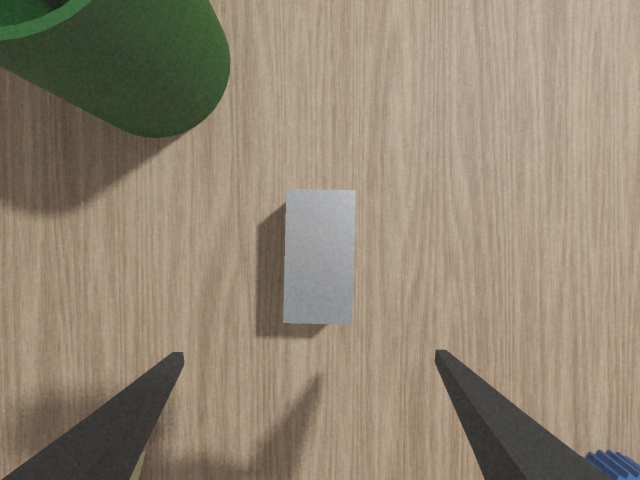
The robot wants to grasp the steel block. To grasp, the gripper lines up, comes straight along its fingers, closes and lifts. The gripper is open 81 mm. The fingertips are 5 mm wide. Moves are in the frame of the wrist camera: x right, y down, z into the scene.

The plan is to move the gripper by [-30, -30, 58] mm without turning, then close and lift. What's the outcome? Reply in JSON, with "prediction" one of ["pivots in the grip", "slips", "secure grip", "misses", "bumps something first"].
{"prediction": "bumps something first"}

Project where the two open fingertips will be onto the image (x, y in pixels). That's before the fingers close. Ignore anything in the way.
[164, 256] and [334, 255]

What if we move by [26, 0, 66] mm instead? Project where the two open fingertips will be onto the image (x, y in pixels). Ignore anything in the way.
[284, 315] and [445, 314]

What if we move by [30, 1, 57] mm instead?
[291, 321] and [461, 320]
